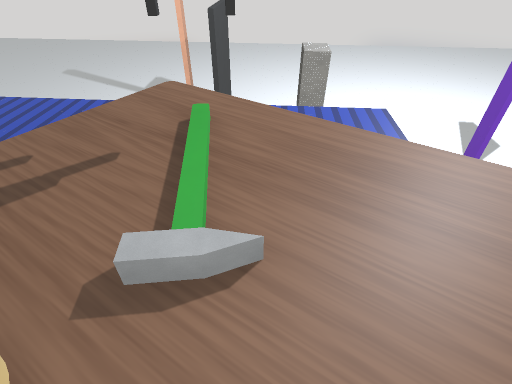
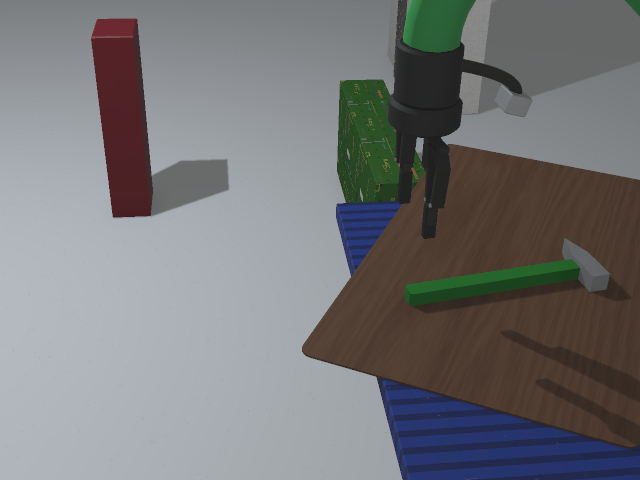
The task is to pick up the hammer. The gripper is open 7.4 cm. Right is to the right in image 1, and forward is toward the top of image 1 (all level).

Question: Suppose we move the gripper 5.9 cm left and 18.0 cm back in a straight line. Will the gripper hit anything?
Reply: No
